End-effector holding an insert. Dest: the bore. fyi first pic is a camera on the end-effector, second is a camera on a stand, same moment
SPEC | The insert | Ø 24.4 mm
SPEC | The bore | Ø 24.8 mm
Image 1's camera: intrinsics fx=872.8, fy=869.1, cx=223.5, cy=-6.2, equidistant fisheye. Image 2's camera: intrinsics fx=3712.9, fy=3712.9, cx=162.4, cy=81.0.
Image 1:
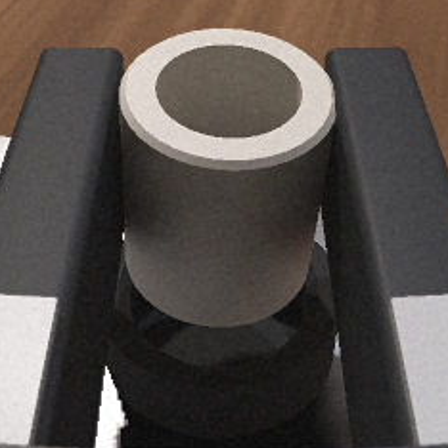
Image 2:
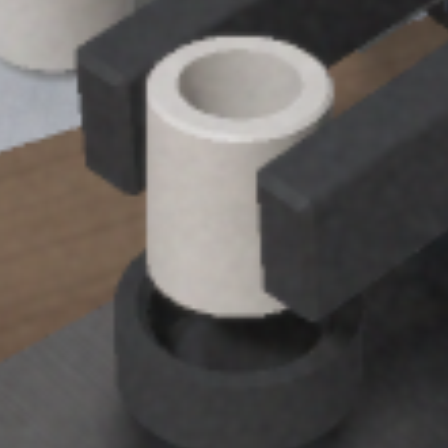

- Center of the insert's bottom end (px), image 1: [217, 252]
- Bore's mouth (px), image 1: [218, 288]
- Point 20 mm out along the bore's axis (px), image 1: [217, 183]
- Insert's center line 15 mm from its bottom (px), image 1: [223, 174]
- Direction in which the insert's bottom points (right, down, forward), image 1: [-0.05, 0.84, 0.55]
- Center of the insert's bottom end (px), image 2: [238, 261]
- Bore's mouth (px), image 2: [238, 302]
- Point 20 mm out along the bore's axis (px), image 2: [238, 189]
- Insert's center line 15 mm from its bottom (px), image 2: [239, 169]
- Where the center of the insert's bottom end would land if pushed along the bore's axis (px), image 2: [238, 302]
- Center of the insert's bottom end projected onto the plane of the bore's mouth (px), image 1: [218, 288]

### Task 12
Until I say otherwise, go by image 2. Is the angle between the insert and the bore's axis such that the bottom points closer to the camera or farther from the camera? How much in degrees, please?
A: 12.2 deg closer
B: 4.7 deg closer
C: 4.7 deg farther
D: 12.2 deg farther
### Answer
B

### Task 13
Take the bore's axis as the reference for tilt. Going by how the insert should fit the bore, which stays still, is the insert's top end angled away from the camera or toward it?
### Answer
The top end is angled 4.7 degrees away from the camera.

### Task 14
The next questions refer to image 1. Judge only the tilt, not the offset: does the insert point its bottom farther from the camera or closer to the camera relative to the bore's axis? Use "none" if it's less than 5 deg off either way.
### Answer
none

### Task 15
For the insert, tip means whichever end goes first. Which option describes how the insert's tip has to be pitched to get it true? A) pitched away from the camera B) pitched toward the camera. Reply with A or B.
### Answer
B

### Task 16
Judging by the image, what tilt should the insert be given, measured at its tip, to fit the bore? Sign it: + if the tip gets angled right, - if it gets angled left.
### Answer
3.0°

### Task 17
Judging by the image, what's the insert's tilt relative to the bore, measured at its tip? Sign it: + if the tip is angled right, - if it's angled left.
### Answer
-3.0°
